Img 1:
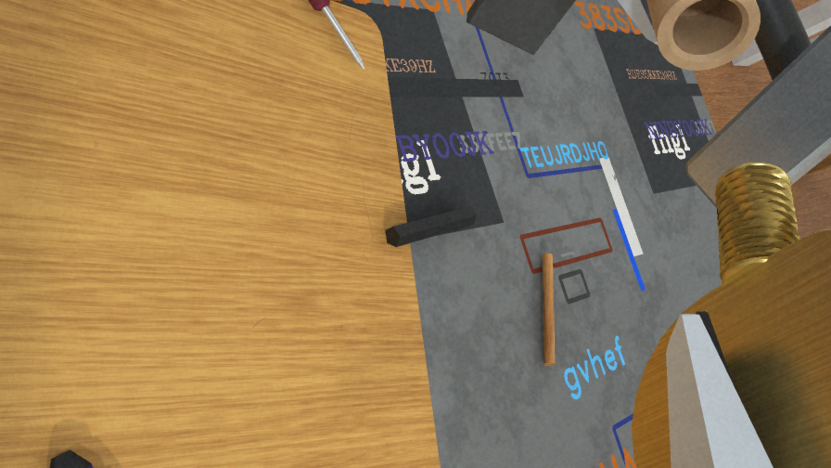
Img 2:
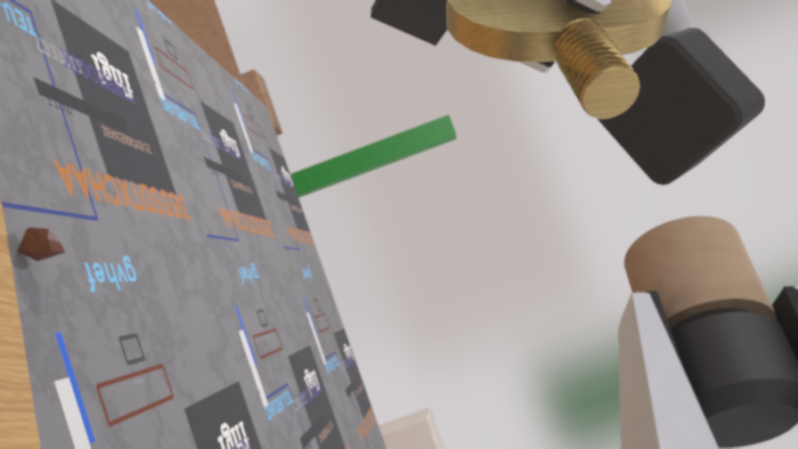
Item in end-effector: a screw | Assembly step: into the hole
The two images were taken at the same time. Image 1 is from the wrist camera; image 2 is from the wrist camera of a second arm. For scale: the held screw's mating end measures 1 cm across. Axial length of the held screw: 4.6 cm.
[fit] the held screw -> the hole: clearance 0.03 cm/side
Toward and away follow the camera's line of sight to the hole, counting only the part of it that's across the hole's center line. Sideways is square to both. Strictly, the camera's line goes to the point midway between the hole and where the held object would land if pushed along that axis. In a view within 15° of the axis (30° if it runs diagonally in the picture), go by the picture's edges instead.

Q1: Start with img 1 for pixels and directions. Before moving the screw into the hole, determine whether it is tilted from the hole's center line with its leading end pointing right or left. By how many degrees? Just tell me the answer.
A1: 8 deg right
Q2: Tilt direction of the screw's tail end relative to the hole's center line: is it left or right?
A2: left
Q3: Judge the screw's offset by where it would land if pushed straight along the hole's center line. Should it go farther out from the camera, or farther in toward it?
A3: Farther in toward the camera, 6.4 mm.
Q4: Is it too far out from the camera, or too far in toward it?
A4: Too far out from the camera, 6.4 mm.
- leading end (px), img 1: (752, 185)
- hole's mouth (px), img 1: (708, 30)
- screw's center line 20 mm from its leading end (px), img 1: (764, 300)
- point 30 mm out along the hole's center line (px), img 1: (750, 159)
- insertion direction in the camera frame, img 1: [0.06, -0.75, 0.65]
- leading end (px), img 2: (610, 94)
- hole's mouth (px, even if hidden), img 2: (680, 253)
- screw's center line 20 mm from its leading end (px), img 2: (573, 36)
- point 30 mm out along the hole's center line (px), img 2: (628, 113)
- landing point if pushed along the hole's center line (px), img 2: (660, 231)
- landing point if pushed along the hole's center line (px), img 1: (712, 61)
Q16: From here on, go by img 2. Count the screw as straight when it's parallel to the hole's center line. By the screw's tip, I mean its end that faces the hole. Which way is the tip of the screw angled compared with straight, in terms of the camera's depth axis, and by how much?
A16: Toward the camera, 4°
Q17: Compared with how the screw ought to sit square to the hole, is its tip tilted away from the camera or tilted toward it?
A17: Toward it
